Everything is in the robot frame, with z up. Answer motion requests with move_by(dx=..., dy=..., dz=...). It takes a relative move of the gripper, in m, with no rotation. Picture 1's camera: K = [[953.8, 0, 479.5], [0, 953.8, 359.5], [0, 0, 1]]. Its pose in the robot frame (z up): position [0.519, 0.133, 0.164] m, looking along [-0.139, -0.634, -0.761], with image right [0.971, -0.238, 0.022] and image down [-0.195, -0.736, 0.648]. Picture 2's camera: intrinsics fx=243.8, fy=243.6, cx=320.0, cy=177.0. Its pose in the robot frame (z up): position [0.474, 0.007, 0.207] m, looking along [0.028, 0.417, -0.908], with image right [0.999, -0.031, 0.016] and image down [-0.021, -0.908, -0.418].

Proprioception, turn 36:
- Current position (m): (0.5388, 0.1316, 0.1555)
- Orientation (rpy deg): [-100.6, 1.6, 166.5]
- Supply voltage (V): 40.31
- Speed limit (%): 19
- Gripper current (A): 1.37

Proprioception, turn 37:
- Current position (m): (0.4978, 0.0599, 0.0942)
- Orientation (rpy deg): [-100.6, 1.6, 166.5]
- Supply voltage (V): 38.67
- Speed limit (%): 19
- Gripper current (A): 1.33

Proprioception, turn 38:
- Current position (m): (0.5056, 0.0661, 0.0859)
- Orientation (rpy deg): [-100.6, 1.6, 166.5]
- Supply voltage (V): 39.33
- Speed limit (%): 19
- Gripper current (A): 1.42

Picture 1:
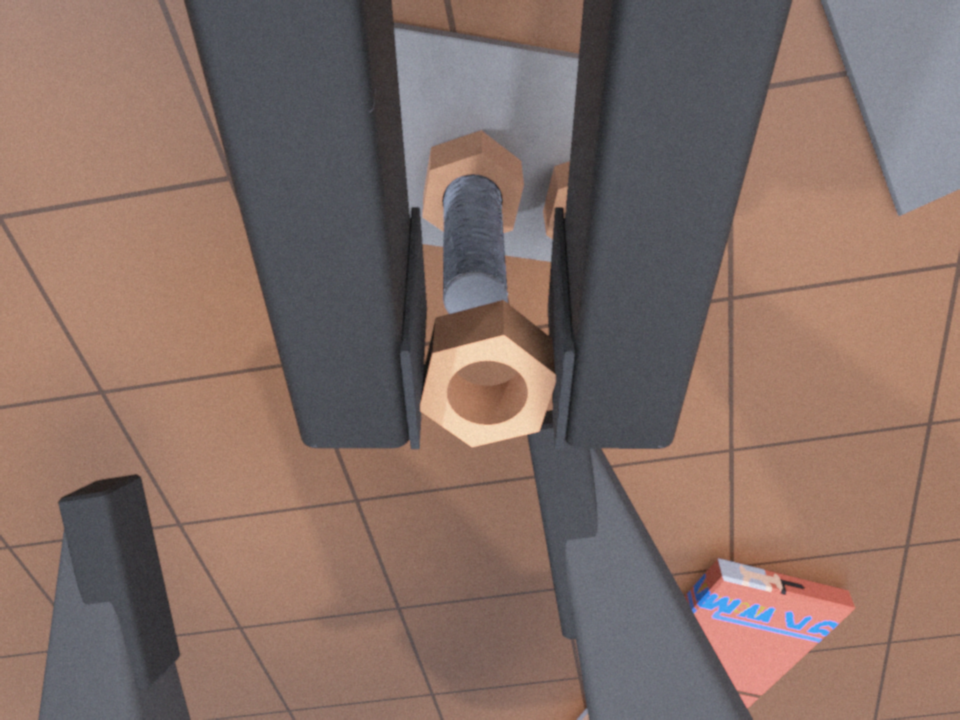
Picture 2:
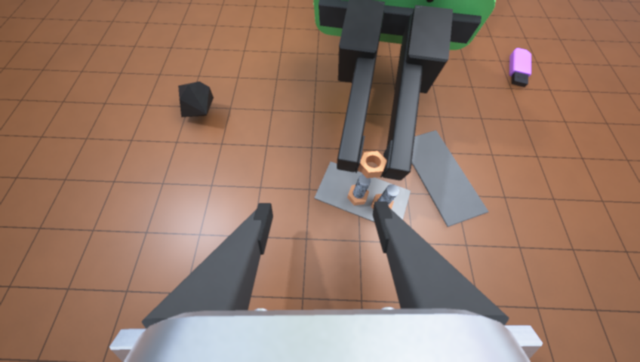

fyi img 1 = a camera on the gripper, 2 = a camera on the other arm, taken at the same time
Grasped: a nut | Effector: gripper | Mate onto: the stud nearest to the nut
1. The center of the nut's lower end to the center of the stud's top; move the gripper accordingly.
move_by(dx=-0.0015, dy=-0.0015, dz=-0.0122)
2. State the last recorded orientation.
[-100.6, 1.6, 166.5]
